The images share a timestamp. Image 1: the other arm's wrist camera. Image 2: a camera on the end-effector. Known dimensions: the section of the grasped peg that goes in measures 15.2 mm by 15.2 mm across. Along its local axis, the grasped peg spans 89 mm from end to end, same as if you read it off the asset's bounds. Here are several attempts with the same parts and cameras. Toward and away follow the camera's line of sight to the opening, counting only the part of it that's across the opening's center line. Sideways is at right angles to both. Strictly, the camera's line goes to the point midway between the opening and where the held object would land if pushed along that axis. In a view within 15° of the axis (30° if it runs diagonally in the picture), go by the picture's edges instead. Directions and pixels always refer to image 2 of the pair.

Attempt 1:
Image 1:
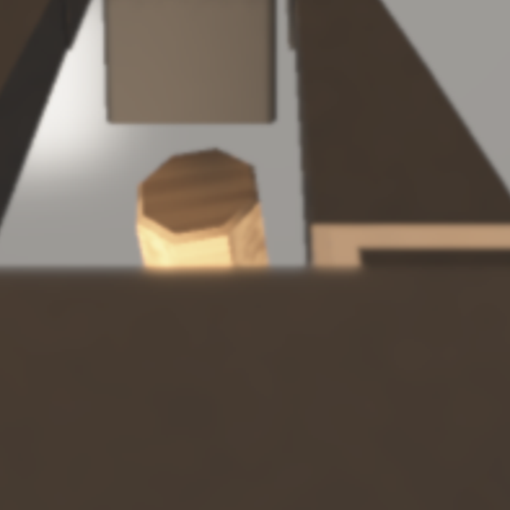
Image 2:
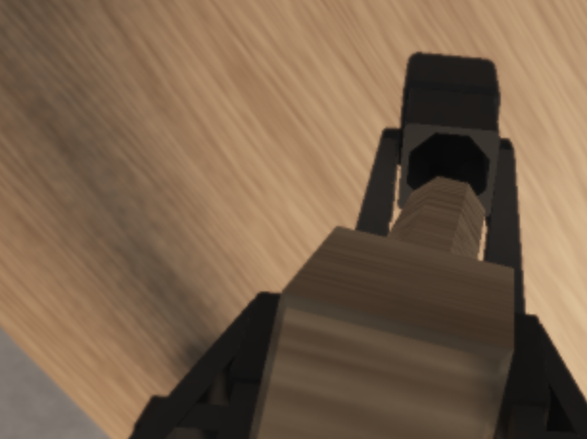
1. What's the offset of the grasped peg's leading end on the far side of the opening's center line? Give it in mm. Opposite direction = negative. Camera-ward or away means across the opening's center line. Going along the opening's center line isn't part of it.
4.4
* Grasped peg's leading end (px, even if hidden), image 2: [445, 215]
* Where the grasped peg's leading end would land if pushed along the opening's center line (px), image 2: [445, 190]

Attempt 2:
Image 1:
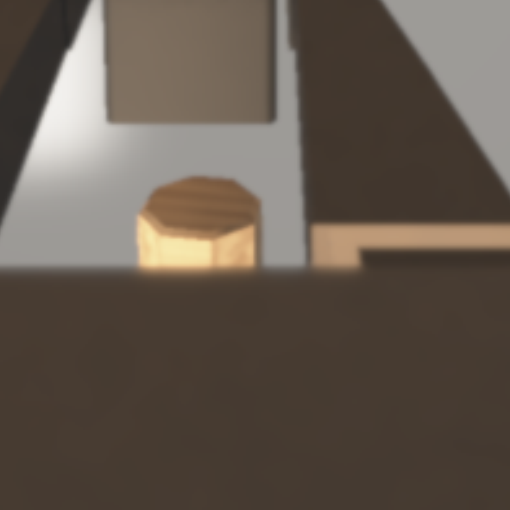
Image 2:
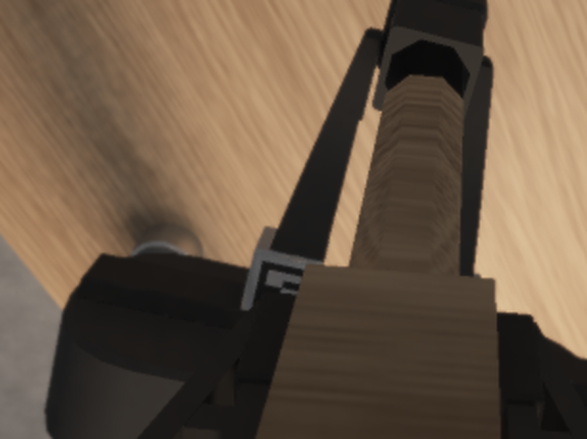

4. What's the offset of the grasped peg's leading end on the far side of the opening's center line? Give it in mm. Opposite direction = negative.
-0.9
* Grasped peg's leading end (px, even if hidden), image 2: [423, 109]
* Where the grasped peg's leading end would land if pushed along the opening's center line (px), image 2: [427, 75]

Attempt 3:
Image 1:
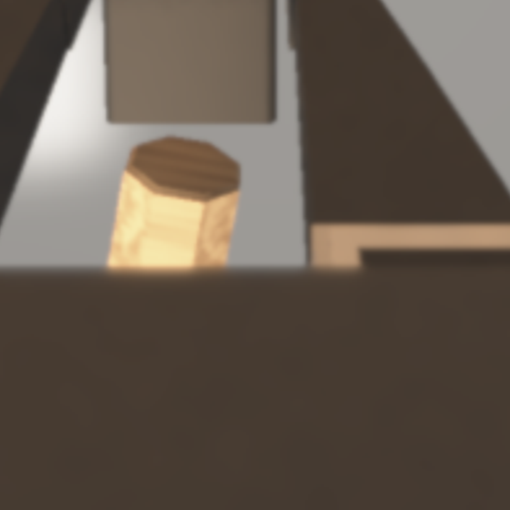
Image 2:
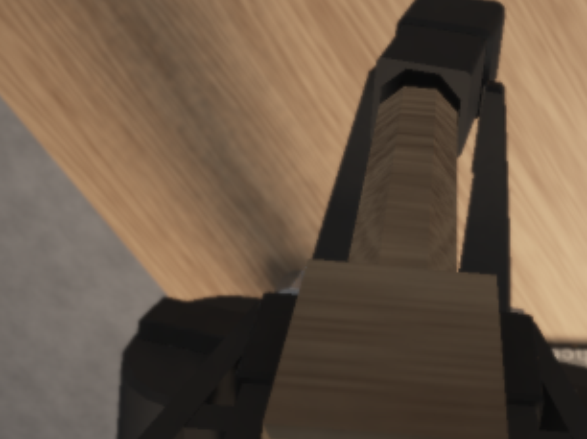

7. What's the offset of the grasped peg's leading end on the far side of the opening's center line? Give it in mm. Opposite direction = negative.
-3.4
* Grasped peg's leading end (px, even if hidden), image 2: [417, 121]
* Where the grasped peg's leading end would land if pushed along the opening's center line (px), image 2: [429, 97]

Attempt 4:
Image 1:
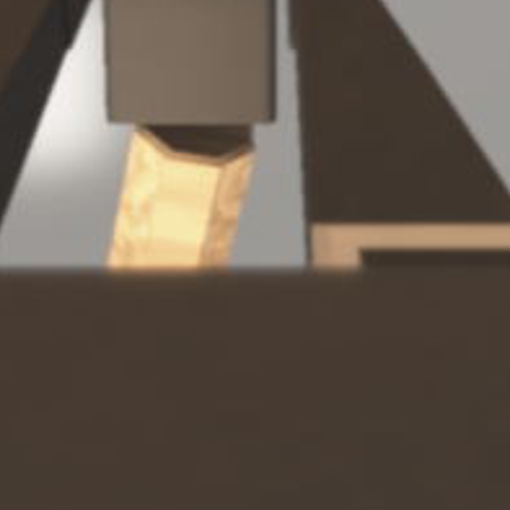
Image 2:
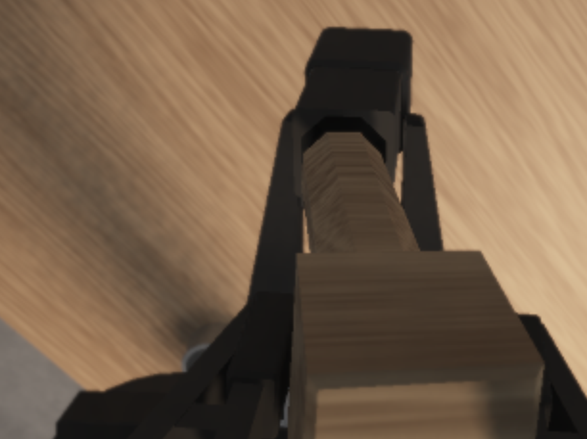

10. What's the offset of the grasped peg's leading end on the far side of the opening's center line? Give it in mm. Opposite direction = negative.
0.6
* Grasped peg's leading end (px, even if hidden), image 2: [341, 167]
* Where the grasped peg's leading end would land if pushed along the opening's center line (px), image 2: [343, 157]
